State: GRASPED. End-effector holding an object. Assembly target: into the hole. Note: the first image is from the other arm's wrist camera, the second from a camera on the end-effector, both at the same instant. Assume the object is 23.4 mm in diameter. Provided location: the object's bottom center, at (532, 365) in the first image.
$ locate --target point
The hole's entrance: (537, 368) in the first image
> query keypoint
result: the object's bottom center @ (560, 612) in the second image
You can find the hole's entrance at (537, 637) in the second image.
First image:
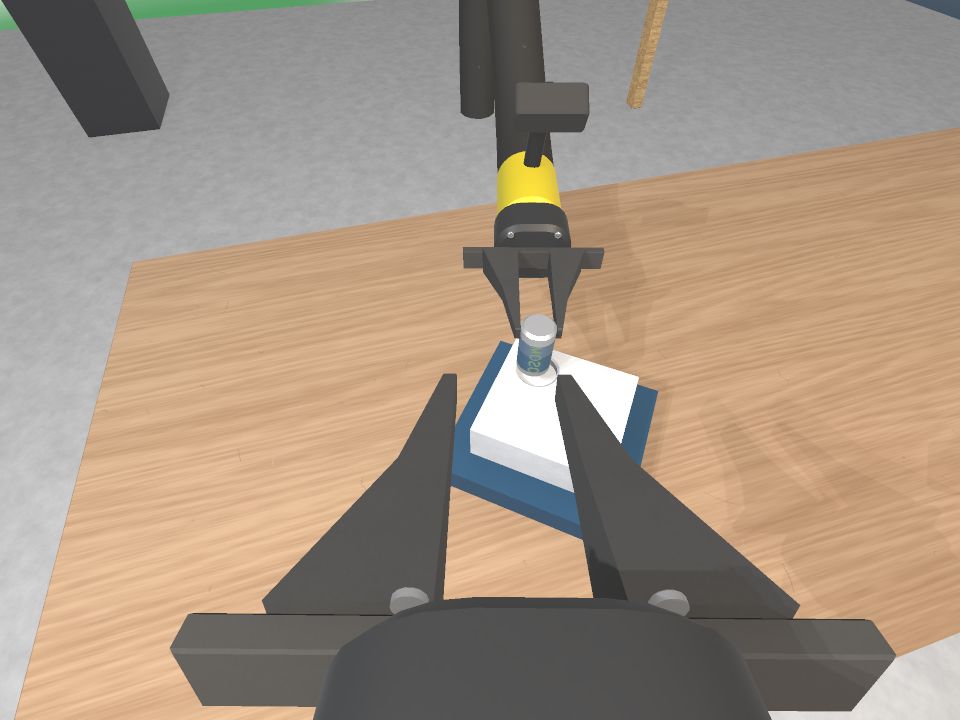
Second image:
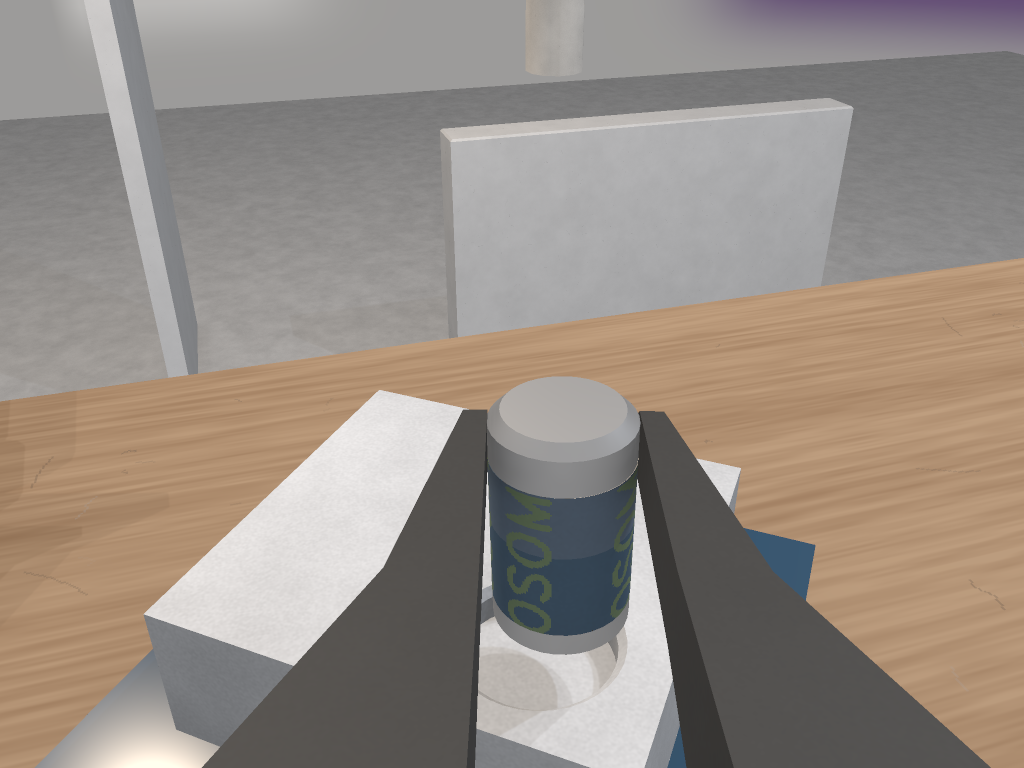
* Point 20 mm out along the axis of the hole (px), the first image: (540, 351)
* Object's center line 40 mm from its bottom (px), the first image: (539, 326)
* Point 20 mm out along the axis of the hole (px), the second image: (538, 550)
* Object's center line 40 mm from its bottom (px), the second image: (563, 416)
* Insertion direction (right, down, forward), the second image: [0.00, 0.86, 0.50]
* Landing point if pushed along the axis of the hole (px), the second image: (559, 634)
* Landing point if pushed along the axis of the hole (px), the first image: (532, 369)
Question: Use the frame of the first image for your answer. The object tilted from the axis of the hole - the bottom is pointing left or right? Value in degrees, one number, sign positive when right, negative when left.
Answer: -1
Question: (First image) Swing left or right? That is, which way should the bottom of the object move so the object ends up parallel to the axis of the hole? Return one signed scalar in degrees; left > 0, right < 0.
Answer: -1
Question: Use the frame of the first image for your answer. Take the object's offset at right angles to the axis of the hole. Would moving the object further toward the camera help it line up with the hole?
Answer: No
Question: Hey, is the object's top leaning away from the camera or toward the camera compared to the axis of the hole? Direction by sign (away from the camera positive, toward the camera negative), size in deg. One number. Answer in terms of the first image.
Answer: 0
